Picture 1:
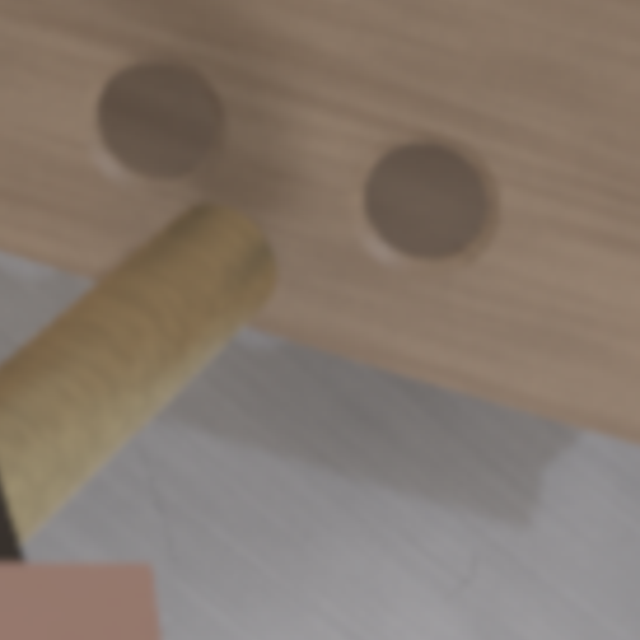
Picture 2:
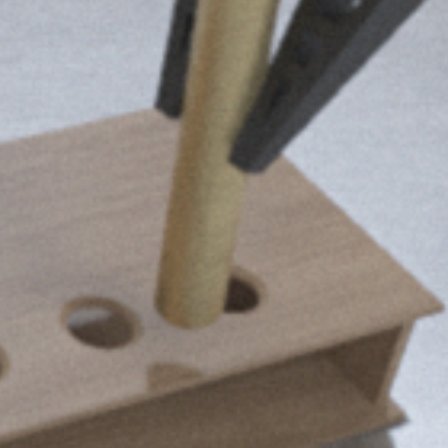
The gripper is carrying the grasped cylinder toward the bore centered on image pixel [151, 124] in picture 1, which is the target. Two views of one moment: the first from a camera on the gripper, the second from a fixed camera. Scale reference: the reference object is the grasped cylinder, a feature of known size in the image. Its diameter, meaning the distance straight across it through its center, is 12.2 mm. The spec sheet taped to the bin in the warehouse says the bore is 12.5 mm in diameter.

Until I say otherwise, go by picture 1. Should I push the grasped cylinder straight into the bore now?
No. Swing the grasped cylinder's tail end 13° right and 4° up in the image, pivoting on its tip. Move the grasped cylinder 9 mm left and 11 mm up in the image. Then push it straight in.
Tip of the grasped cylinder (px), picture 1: [220, 261]
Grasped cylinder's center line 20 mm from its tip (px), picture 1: [119, 353]
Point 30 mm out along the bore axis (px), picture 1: [59, 231]
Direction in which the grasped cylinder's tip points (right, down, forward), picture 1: [0.40, -0.40, 0.82]
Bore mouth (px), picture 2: [101, 323]
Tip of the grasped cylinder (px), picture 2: [188, 302]
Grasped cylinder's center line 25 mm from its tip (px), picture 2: [203, 210]
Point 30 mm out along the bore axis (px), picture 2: [134, 191]
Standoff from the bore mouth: 8 mm
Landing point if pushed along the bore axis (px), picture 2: [178, 337]
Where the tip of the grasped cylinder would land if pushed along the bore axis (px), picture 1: [239, 231]
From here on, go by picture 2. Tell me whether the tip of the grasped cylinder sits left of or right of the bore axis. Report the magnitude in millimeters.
14 mm right
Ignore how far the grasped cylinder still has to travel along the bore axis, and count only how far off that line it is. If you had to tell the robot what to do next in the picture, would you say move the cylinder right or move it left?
I'd say move it left.
